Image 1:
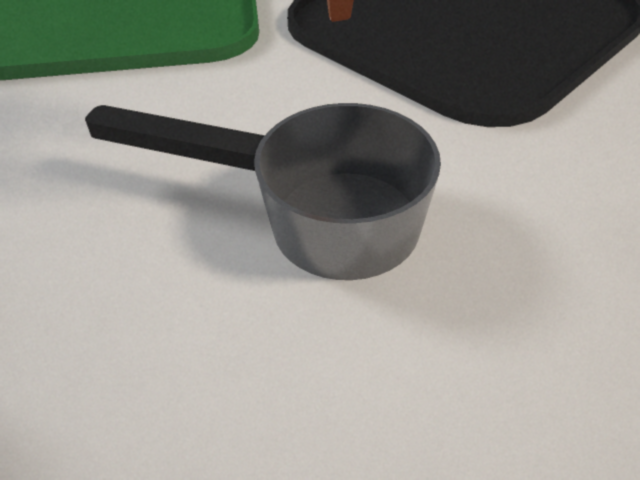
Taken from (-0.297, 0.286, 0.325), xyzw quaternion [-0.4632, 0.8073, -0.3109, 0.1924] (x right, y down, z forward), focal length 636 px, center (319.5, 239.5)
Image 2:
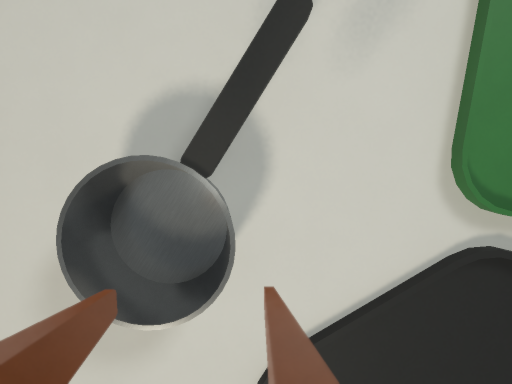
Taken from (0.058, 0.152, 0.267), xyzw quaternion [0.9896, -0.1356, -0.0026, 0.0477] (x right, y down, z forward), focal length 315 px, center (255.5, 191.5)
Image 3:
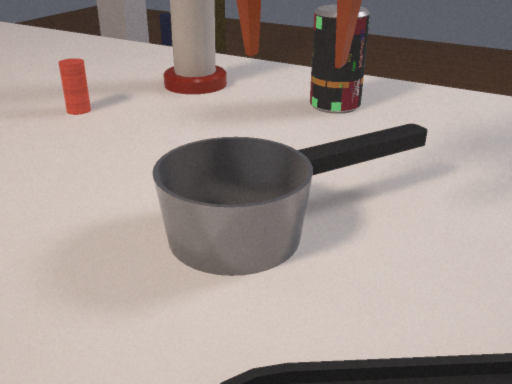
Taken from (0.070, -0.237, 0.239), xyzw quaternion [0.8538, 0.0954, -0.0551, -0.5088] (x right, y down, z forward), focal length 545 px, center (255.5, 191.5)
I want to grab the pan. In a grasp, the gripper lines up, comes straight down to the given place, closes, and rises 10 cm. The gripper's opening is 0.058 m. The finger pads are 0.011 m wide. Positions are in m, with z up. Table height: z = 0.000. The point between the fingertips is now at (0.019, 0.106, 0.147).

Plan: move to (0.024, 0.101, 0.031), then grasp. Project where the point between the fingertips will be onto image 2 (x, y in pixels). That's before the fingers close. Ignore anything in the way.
(229, 237)

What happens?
It's held firmly, and lifts cleanly.
